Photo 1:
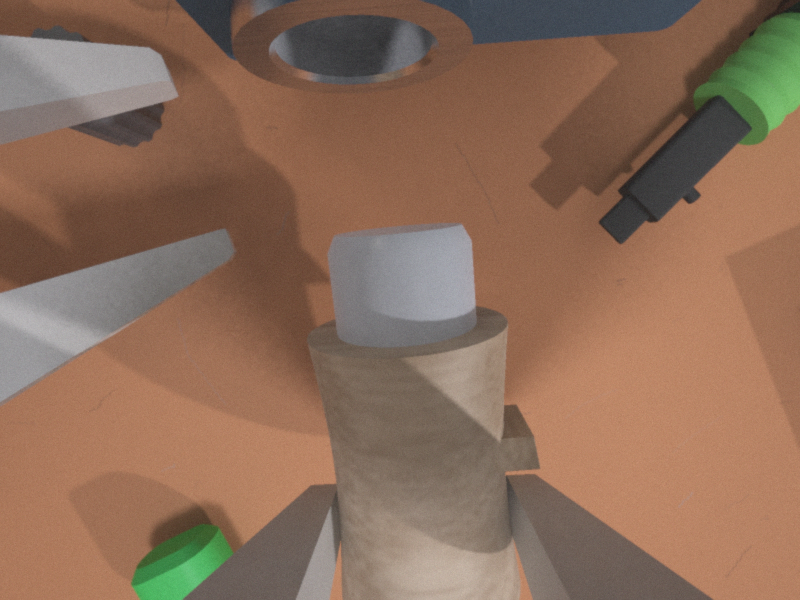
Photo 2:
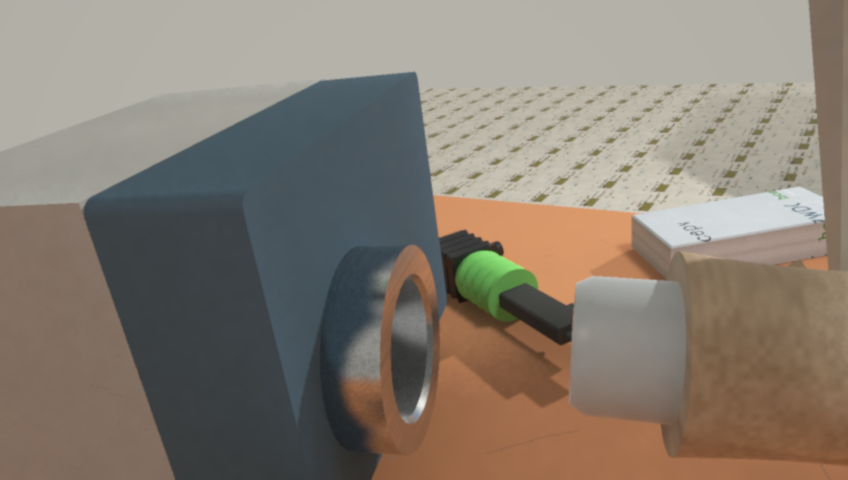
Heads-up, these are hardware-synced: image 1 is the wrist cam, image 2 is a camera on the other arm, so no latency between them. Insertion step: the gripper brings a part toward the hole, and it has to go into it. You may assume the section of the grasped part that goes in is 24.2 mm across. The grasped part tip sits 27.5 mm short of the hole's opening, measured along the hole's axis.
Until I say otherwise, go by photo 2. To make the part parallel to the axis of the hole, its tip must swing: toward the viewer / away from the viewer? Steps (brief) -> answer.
If it were straight, the part would be seen about 87° from end-on
It's seen about 91° from end-on
Its rear end leans 91 - 87 = 4° away from the viewer, so its tip points toward the viewer
=> Away

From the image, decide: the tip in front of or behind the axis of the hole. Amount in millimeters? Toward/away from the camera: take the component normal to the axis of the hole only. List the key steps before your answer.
Photo 2: tip at [572, 343], hole at [414, 347]
Photo 1: tip at [397, 229], hole at [355, 55]
Let g be the gap along the axis, d the offset away from photo 2's camera, and s the offset downward in photo 2
s ≈ -1.2 mm
In photo 2 it looks 27.8 mm out along the axis: 0.96 g + 0.29 d = 27.8
In photo 1 it looks 5.1 mm across the axis (right is positive): 0.89 d - 0.47 s = 5.1
Solving: g = 27.4 mm, d = 5.1 mm
=> 5.1 mm behind

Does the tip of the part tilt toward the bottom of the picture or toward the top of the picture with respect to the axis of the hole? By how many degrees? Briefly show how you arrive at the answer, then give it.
Tip at [572, 343]
30 mm back along its center line: [756, 359]
If it were straight, that would be at [760, 346]
The difference has a component of 12.6 px toward the bottom of the picture
At about 6.15 px/mm, that's 12.6 / 6.15 = 2.0 mm
Its rear end leans asin(2.0 / 30) = 4° that way, so its tip points toward the top of the picture
=> 4 degrees up

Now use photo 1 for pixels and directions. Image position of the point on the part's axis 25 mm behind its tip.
[410, 370]

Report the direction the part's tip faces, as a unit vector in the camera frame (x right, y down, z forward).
[-0.09, -0.97, -0.20]

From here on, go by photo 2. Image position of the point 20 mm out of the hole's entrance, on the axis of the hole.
[526, 349]

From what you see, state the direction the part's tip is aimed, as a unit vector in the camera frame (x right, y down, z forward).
[-0.98, -0.06, 0.21]

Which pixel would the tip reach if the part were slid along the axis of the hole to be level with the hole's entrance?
[422, 341]

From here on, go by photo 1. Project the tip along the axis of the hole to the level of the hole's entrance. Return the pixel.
[387, 57]

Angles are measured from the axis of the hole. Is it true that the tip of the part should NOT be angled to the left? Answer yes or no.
yes

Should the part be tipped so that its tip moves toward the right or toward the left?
Its tip should move toward the right.

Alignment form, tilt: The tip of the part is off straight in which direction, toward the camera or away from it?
The tip is off straight by 6° toward the camera.

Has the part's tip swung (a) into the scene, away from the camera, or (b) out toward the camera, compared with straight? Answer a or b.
b
